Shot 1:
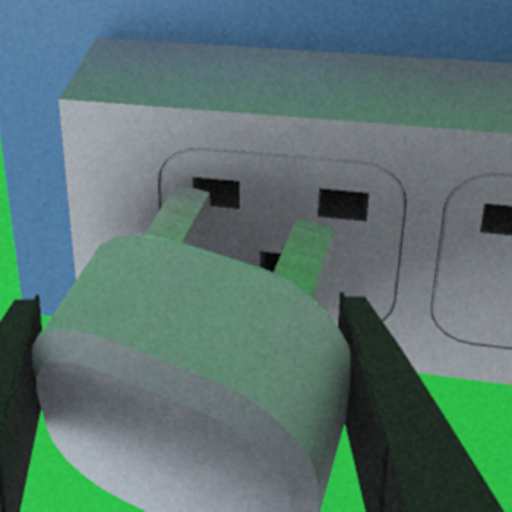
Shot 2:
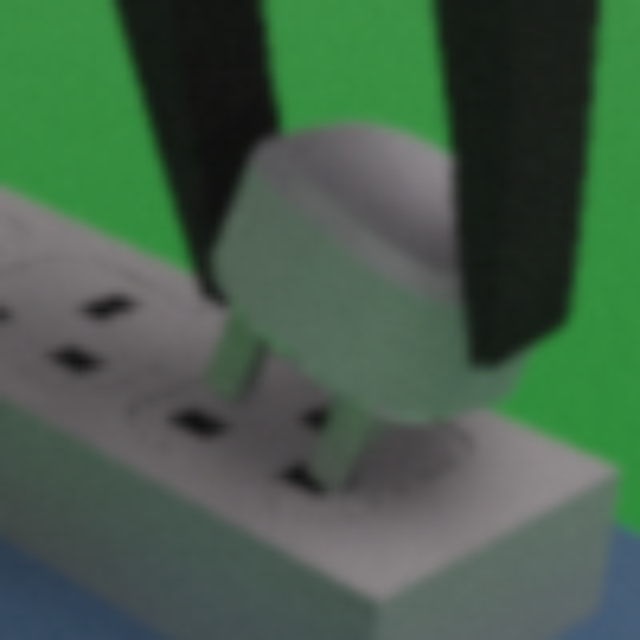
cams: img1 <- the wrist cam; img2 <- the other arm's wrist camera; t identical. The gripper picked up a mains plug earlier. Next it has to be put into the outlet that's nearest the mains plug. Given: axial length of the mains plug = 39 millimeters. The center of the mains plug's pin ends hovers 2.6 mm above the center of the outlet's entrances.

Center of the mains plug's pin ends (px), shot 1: [254, 250]
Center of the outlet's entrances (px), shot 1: [277, 242]
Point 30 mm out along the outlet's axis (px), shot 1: [264, 384]
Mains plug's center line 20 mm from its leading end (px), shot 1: [210, 344]
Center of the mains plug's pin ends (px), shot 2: [320, 425]
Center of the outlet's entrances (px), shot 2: [298, 431]
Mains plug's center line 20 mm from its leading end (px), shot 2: [369, 311]
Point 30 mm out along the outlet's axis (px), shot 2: [312, 242]
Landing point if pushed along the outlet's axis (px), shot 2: [318, 440]
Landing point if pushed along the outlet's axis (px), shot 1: [255, 240]
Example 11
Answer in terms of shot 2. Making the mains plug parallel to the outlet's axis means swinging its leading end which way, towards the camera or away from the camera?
Towards
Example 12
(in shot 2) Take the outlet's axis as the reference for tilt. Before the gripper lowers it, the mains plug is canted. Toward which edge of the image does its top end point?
Right
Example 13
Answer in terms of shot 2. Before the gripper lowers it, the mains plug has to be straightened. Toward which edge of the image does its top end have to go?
Left
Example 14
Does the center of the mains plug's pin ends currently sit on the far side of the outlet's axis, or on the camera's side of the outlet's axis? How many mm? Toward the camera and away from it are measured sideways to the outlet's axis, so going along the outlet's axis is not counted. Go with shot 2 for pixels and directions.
2.5 mm to the camera's side
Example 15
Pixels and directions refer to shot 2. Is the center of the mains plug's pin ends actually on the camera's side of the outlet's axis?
Yes
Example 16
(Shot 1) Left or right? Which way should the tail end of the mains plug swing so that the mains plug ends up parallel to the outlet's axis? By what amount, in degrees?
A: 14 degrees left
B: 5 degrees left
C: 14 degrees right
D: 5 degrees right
C
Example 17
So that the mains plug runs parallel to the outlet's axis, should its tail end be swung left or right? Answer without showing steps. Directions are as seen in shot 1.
Right
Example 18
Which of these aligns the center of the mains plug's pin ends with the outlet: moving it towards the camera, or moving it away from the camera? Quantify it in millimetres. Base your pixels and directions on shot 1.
0.3 mm towards
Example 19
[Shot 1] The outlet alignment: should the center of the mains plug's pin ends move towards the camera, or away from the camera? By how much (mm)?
0.3 mm towards
